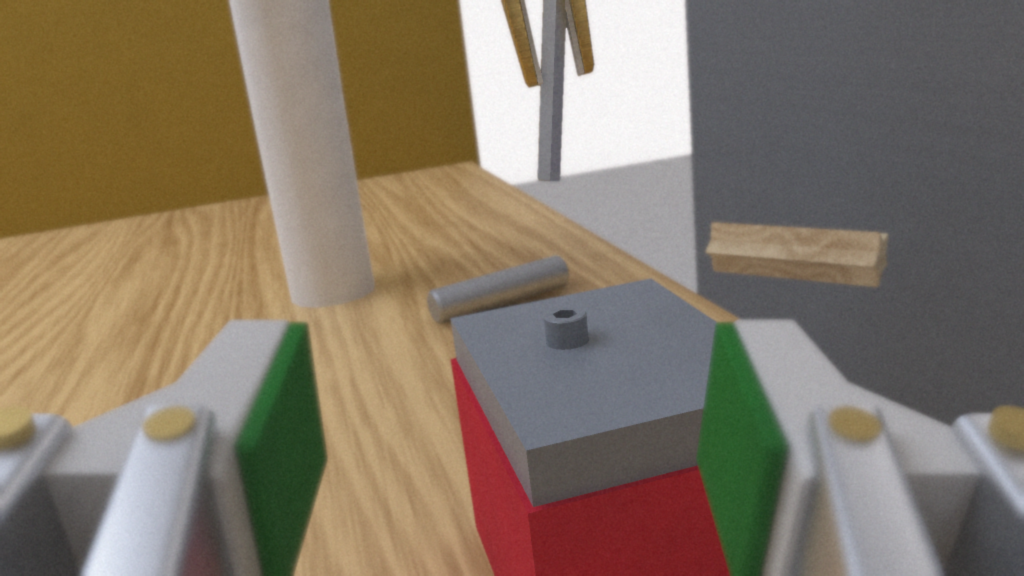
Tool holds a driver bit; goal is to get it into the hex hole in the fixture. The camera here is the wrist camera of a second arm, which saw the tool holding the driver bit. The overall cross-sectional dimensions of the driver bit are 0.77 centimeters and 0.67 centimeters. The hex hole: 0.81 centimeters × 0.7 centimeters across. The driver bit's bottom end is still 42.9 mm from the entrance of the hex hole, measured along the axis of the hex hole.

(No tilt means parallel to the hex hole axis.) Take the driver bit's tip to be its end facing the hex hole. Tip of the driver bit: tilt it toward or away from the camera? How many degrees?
Away, 8°
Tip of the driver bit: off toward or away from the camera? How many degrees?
Toward, 8°
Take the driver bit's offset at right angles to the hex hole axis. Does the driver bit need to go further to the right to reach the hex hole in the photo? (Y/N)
Y
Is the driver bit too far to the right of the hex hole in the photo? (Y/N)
N
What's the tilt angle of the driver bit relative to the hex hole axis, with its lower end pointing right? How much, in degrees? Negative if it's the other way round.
-8
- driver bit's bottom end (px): [548, 180]
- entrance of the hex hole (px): [564, 313]
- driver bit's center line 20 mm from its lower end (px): [550, 112]
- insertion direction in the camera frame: [0.11, 0.94, 0.32]
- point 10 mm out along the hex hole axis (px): [561, 284]
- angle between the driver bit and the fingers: 15°
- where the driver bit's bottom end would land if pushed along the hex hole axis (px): [562, 314]
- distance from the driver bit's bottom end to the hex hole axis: 1 mm
